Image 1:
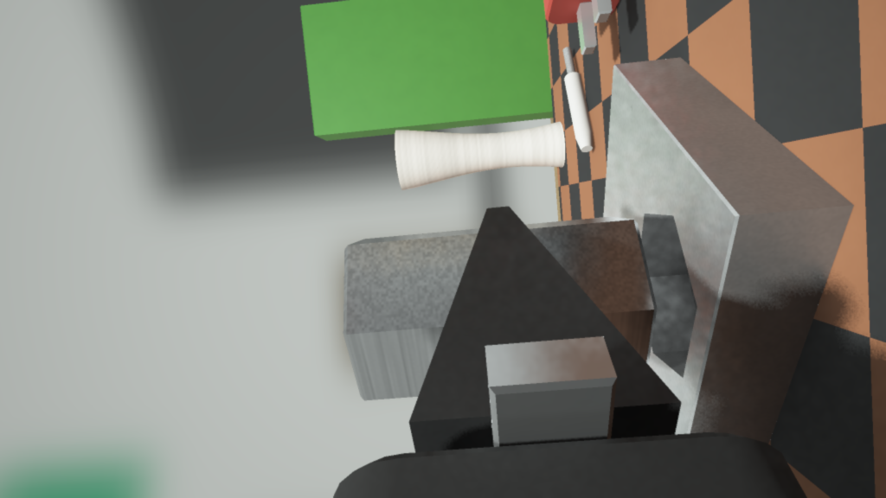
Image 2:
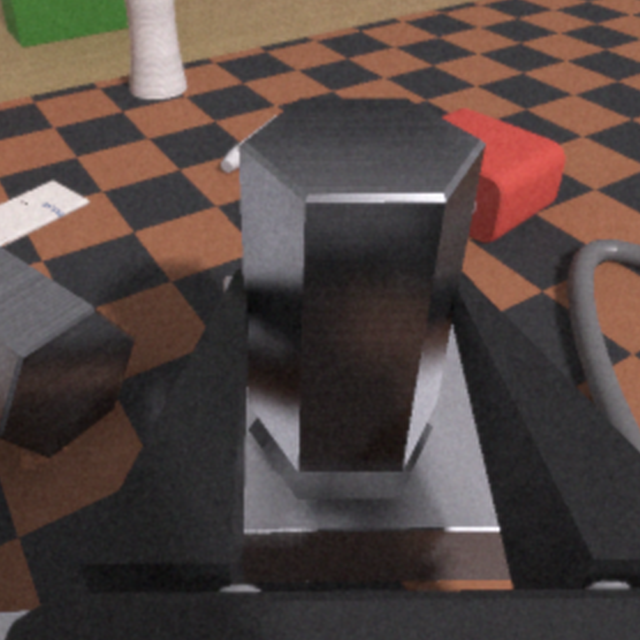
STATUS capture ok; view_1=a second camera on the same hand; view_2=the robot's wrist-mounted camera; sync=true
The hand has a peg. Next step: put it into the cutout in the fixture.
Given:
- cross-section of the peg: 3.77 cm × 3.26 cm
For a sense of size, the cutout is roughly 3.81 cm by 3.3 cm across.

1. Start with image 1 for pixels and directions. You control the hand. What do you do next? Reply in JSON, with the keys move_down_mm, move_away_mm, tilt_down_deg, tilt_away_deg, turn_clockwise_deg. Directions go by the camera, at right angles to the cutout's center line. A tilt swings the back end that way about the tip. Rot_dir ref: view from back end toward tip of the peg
{"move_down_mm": 0.1, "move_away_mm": 0.0, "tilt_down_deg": 0, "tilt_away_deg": 0, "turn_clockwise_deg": 0}
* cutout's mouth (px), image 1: [662, 290]
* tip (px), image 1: [629, 292]
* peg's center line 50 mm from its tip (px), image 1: [401, 311]
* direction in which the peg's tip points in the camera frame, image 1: [0.99, -0.09, -0.05]
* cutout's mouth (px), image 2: [340, 428]
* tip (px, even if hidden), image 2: [342, 405]
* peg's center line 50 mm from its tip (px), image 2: [358, 191]
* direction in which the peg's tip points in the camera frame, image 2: [0.01, 0.82, 0.58]
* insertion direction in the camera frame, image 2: [0.01, 0.82, 0.57]
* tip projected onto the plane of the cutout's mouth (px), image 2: [340, 428]
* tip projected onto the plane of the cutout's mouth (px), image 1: [662, 289]
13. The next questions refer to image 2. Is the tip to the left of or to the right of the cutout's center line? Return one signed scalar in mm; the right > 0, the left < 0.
0.1
